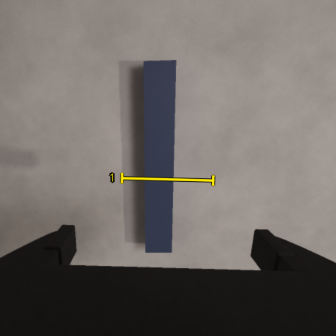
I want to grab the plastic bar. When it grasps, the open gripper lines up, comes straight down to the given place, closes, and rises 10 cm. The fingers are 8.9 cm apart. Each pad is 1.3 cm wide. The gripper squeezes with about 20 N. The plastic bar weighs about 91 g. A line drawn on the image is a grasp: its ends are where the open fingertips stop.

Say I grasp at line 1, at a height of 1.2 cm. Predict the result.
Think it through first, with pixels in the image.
Open fingertips: (122, 178) and (213, 180)
Way in: clear.
The fingers overlap it by 0.9 cm from their tips.
Width at the pads: 2.7 cm
Once gripped, the pads press on it head-on.
Weight: about 91 g
Center of mass: (158, 164), 1.4 cm horizontally from the middle of where it's gripped
The pads can hold that.
Answer: It's held firmly, and lifts cleanly.
